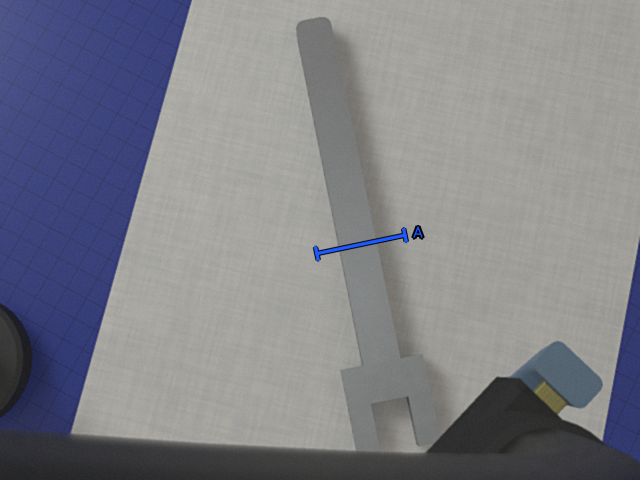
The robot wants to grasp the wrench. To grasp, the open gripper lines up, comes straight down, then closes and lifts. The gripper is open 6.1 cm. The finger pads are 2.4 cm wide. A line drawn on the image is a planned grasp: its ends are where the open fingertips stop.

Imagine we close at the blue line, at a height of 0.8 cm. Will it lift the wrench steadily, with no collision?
Yes
